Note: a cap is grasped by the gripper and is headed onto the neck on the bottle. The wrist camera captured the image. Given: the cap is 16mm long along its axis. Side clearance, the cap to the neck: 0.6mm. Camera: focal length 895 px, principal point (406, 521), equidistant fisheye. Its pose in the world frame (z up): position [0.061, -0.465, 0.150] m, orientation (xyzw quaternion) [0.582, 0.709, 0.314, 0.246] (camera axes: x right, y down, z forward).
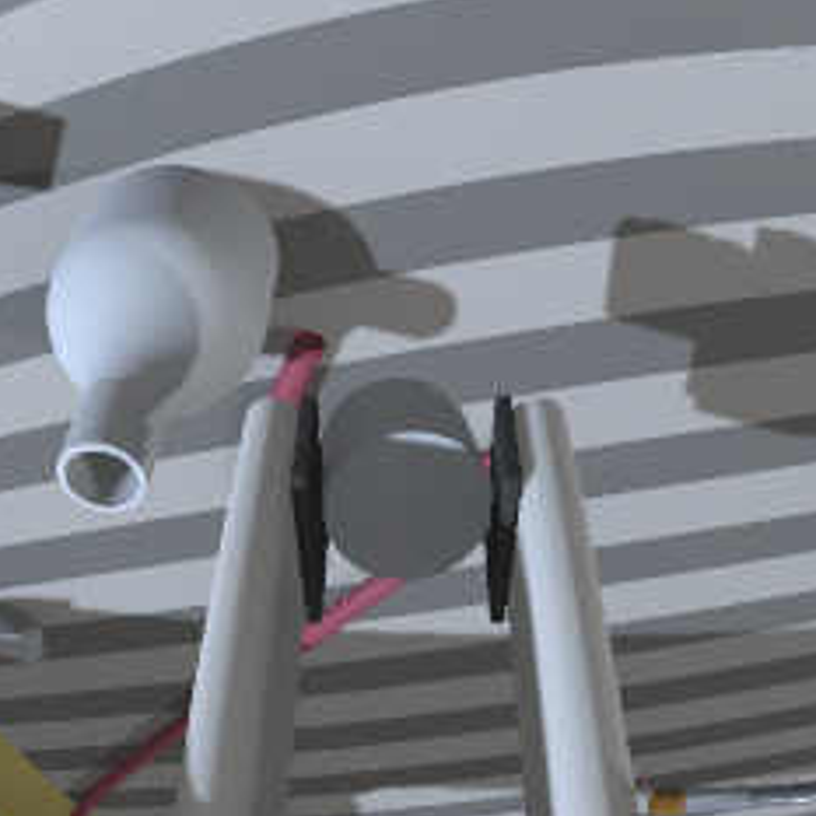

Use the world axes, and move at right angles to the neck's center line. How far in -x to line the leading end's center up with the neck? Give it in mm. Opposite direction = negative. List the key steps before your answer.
Move right ≈ -38.6 mm, along [0.05, 1.00, 0.00]
Move away from the camera ≈ 17.8 mm, along [1.00, -0.05, 0.00]
x: -38.6 × 0.05 + 17.8 × 1.0 = 15.9 mm
Answer: -15.9
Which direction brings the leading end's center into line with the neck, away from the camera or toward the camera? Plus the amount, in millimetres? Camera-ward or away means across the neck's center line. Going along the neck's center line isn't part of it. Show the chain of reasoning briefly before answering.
Leading end at (396, 446), neck at (101, 479)
Gap along the axis ≈ 2.8 mm
Pushed straight on, it lands at (396, 432)
Its miss has a component of 95.4 px toward the camera
Scale that way ≈ 5.36 px/mm
Offset = 95.4 / 5.36 = 17.8 mm
Answer: 17.8 mm away
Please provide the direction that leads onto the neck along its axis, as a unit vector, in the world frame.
[0.00, 0.00, -1.00]
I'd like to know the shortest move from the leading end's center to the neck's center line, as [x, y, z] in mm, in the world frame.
[16.0, -39.4, 0.0]
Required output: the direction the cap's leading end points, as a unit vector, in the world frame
[0.28, -0.04, -0.96]
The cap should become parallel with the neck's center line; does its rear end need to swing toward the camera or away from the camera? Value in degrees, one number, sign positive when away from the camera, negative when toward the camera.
16
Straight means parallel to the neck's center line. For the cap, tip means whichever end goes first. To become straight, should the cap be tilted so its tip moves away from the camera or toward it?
It should be tilted so its tip moves toward the camera.
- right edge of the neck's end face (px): (147, 487)
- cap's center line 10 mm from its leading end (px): (404, 484)
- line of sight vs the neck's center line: 47 deg
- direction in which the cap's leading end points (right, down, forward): [-0.11, -0.52, 0.85]
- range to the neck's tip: 12.9 cm
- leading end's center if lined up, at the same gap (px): (97, 493)
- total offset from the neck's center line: 42.5 mm
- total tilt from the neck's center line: 16 deg
